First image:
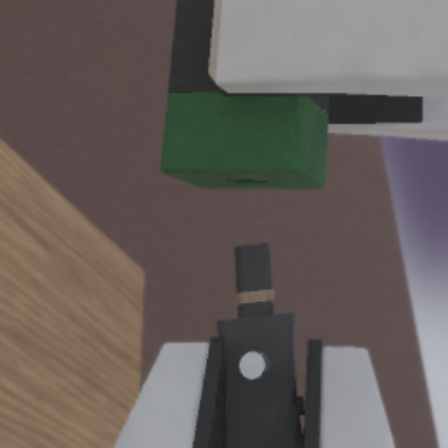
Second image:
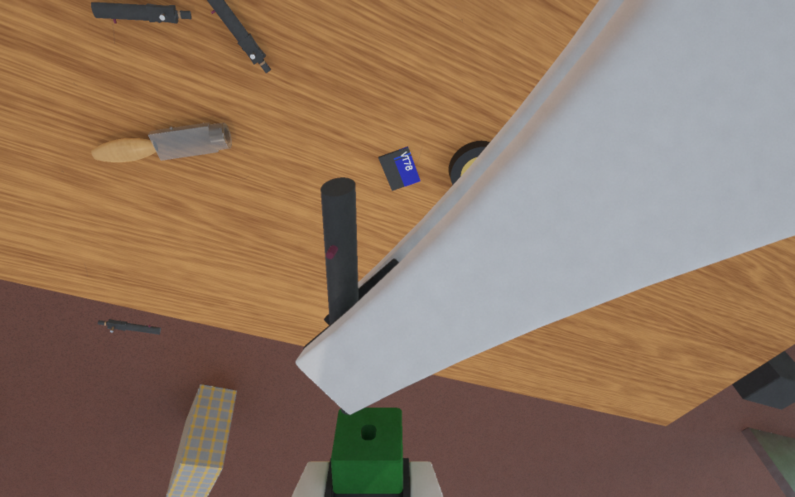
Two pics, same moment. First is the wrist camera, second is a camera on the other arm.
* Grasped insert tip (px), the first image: [251, 245]
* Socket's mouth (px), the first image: [246, 181]
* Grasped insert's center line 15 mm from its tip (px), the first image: [259, 377]
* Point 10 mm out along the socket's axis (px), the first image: [240, 267]
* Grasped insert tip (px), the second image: [348, 407]
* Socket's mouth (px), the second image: [368, 432]
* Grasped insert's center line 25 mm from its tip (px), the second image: [344, 319]
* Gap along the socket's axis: 7.2 mm
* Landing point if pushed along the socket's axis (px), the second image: [349, 432]
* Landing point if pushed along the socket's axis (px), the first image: [255, 185]
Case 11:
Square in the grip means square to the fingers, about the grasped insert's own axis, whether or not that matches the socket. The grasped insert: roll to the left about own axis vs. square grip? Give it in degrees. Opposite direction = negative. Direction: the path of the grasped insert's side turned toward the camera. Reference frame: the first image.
2.4
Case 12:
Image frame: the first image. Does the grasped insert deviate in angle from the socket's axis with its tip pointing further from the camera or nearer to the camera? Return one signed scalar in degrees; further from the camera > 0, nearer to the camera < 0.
3.3
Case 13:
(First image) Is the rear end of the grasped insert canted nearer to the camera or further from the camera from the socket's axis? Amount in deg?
3.3° nearer
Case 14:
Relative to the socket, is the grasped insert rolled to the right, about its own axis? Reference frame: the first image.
Yes
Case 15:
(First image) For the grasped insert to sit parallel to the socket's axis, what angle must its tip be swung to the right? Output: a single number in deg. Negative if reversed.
7.2
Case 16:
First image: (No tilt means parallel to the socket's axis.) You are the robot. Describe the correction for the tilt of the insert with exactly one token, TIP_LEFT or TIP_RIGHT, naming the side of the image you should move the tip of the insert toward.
TIP_RIGHT
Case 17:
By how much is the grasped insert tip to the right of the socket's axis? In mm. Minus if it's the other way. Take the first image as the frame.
1.2
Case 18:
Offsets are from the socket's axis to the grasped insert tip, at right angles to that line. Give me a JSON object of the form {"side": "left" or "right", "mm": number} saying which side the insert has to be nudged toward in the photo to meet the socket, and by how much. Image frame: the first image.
{"side": "left", "mm": 1.2}
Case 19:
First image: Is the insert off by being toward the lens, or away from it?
Away from the lens, 4.2 mm.
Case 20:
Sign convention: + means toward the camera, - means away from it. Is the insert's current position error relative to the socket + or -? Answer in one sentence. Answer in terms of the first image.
The error is -.
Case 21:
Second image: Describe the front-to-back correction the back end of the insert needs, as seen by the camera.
Leaning away from the camera
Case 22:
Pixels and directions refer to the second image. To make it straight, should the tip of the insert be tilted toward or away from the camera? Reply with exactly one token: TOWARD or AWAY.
TOWARD
